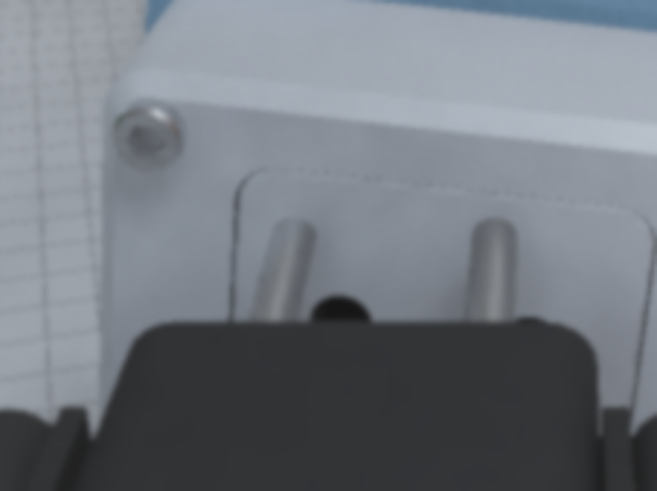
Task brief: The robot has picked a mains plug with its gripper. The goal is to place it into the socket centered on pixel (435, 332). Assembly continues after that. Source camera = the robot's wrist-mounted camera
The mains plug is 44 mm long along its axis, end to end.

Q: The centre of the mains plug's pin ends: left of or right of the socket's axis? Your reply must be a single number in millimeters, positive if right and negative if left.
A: -5.9

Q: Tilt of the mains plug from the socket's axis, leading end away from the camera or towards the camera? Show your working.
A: If it were straight, the mains plug would be seen about 35° from end-on
It's seen about 40° from end-on
Its tail end leans 40 - 35 = 5° away from the camera, so its leading end points towards the camera
Final answer: towards

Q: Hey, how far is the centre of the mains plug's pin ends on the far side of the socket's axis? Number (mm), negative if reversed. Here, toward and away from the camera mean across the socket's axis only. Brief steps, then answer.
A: Leading end at (395, 232), socket at (435, 332)
Gap along the axis ≈ 3.5 mm
Pushed straight in, it lands at (400, 211)
Its miss has a component of 111.3 px towards the camera
Scale that way ≈ 8.7 px/mm
Offset = 111.3 / 8.7 = 12.8 mm
Final answer: -12.8

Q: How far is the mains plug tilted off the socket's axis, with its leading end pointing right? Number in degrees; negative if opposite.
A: -3

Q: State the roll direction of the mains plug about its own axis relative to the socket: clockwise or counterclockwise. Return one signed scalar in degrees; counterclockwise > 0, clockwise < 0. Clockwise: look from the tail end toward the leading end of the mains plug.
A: 6

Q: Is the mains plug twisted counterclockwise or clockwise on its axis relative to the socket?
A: counterclockwise

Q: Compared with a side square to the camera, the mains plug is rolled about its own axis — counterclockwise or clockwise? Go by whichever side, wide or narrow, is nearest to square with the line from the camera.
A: counterclockwise

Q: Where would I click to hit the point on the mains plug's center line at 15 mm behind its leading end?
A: (374, 351)

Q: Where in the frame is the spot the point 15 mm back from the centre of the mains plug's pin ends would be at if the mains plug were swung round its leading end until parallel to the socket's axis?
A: (367, 339)
